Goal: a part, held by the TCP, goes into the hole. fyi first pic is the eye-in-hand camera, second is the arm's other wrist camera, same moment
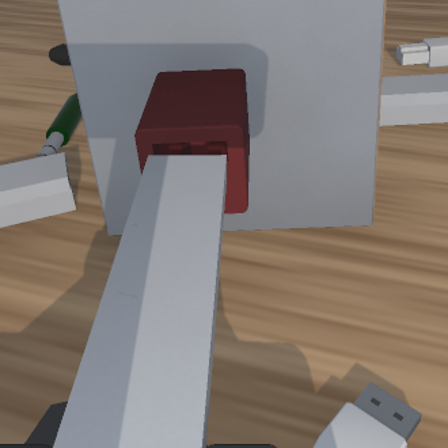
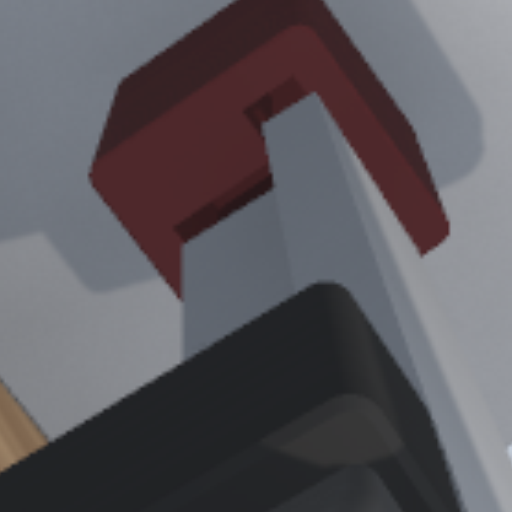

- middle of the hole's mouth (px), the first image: (193, 173)
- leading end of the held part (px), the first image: (189, 188)
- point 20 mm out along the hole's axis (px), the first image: (184, 221)
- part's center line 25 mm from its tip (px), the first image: (177, 252)
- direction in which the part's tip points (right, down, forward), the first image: [-0.01, -0.44, 0.90]
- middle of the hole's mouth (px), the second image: (269, 203)
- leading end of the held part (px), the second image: (283, 223)
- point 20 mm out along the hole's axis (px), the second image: (272, 271)
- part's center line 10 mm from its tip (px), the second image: (290, 256)
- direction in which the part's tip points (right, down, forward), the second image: [-0.01, -0.27, 0.96]
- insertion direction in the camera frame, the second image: [0.03, -0.28, 0.96]
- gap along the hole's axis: 9 mm
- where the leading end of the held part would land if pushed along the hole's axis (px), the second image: (281, 196)
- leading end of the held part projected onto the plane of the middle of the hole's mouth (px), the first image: (192, 169)
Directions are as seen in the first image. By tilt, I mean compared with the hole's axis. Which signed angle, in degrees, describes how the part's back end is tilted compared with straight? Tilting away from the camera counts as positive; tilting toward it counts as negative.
-2.5°
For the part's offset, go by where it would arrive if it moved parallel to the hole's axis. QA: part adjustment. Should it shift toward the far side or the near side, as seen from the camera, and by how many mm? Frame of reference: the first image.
Far side, 1 mm
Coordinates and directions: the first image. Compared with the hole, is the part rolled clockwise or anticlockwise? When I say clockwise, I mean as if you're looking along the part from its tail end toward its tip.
clockwise
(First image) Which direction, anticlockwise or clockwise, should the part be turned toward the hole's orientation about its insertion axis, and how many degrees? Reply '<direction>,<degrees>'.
anticlockwise,2.8
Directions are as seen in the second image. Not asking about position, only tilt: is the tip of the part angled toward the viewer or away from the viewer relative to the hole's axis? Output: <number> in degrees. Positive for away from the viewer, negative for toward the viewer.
0.8
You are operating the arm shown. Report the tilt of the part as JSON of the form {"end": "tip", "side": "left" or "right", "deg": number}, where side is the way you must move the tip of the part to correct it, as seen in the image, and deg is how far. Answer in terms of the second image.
{"end": "tip", "side": "right", "deg": 2.4}
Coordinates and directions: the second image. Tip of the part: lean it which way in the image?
Right
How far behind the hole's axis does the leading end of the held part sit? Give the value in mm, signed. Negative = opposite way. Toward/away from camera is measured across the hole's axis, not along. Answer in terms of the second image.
-1
